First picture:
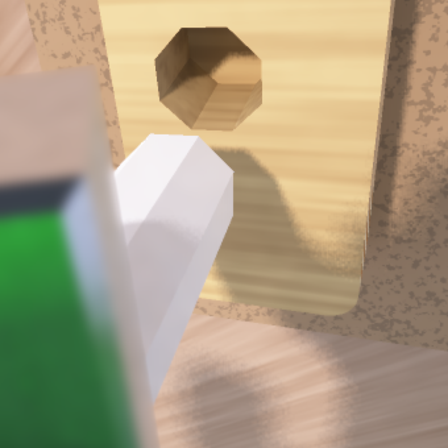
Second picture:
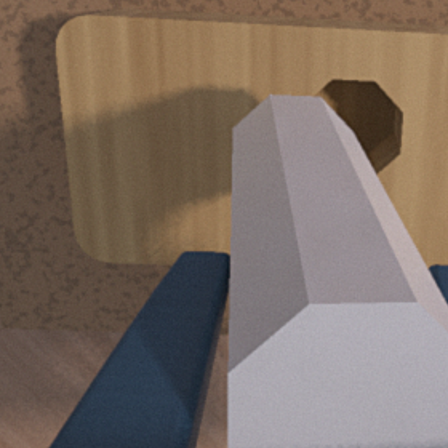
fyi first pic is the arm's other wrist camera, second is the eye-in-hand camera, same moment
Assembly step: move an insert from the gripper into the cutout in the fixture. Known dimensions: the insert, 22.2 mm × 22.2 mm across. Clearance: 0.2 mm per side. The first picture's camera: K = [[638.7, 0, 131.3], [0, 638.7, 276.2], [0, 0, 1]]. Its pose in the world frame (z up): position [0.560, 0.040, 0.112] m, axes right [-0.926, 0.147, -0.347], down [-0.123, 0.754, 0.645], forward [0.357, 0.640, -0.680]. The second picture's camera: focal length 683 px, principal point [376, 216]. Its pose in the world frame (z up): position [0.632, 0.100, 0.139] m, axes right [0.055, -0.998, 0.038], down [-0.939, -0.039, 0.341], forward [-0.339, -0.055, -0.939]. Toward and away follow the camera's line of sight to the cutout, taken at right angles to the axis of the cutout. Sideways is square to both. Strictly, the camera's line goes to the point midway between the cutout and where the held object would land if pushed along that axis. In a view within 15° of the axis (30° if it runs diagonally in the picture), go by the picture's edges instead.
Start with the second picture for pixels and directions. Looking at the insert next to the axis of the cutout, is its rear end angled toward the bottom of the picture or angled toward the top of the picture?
Down
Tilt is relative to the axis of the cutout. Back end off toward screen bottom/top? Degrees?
Toward screen bottom, 4°
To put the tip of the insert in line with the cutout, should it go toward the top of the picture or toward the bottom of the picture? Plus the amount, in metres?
Down, 0.0012 m
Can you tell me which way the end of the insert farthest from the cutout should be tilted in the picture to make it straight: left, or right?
Left
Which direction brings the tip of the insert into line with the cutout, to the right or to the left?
Right
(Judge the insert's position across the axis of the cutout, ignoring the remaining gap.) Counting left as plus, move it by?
-11.1 mm
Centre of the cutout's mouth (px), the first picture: [207, 81]
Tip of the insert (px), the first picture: [176, 189]
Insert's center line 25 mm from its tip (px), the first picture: [136, 254]
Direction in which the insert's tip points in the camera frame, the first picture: [0.32, -0.53, 0.79]
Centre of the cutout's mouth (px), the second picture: [351, 131]
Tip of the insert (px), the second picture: [293, 154]
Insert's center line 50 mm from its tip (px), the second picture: [323, 280]
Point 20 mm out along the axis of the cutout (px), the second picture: [352, 154]
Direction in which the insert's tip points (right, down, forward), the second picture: [-0.18, -0.39, 0.90]
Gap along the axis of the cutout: 0.0239 m
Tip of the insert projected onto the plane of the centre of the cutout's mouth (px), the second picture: [301, 126]
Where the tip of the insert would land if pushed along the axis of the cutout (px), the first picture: [209, 129]
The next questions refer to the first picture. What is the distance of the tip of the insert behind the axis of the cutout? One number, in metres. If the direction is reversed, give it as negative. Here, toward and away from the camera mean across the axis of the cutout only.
0.0098
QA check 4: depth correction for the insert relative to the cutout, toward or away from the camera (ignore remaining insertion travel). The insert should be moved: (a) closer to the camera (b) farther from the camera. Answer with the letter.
a
